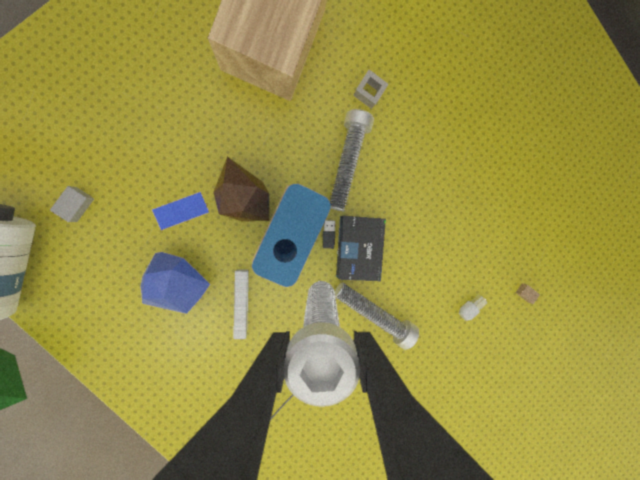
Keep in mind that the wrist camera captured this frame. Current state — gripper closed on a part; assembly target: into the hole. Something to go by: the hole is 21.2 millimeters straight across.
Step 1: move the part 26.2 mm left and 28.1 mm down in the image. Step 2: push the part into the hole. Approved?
No. That move goes the wrong way. Tilt the part's rear end 8 degrees right and 3 degrees up in the image, pivoting on its leading end. Move the part 26.2 mm left and 28.1 mm up in the image. Then push it straight in.
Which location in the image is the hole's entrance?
(285,250)
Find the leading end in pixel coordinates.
(321,293)
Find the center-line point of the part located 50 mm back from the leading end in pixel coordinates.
(321,318)
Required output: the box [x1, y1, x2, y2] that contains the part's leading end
[309, 281, 333, 304]
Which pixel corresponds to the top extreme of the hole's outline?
(285,238)
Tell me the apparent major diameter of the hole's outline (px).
24 px
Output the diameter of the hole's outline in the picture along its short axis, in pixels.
24 px
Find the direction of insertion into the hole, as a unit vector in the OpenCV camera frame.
[-0.13, -0.07, 0.99]
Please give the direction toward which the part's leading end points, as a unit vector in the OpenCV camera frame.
[0.00, -0.12, 0.99]
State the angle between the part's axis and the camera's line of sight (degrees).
17 degrees
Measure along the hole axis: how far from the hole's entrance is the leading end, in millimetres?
Can't tell exactly when looking along the axis: roughly 39 to 66 mm. A look from the side would settle it.
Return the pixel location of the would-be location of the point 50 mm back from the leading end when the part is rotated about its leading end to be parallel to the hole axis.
(332,314)
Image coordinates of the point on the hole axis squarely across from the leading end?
(286,256)
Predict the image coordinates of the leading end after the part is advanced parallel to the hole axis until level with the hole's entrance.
(314,281)
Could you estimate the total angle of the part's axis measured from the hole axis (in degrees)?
8 degrees
